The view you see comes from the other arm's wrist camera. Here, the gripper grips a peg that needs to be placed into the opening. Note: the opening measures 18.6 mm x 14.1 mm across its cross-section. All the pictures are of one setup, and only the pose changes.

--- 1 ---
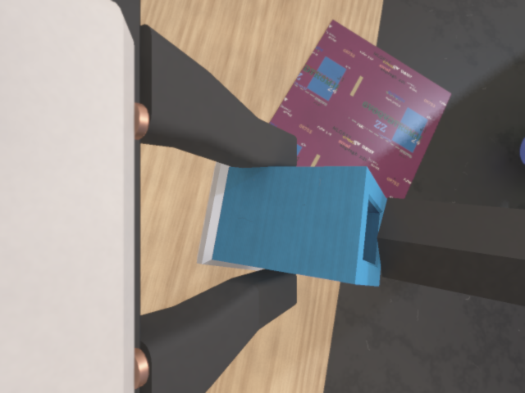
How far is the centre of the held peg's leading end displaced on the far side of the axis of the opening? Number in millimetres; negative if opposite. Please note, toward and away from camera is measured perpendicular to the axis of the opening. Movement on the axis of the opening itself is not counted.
6
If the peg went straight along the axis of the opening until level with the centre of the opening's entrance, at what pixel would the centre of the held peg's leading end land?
(377, 237)
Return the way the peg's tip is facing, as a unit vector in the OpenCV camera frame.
[-0.86, -0.09, 0.50]
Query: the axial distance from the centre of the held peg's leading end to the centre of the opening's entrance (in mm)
2 mm

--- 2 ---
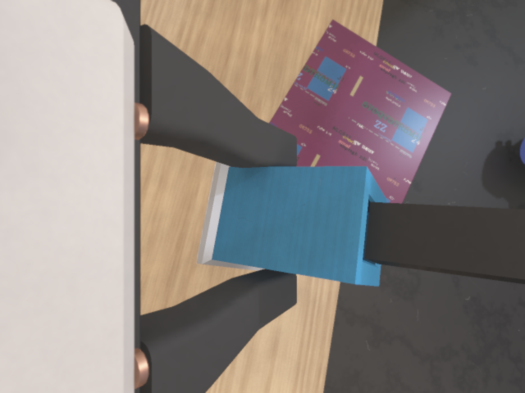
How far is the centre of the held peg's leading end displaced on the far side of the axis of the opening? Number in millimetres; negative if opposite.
0
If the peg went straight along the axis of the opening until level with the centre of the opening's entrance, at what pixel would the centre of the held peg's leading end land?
(373, 235)
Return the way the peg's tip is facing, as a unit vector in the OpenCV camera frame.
[-0.87, -0.04, 0.49]
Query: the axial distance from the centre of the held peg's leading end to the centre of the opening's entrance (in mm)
0 mm

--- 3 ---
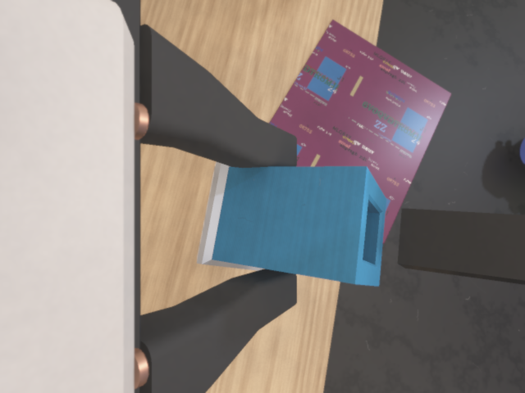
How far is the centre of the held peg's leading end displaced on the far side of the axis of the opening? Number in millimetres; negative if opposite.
6
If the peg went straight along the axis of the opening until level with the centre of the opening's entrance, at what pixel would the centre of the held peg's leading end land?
(377, 237)
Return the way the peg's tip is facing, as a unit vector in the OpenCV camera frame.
[-0.87, -0.04, 0.49]
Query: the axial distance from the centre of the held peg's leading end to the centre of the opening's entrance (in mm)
6 mm
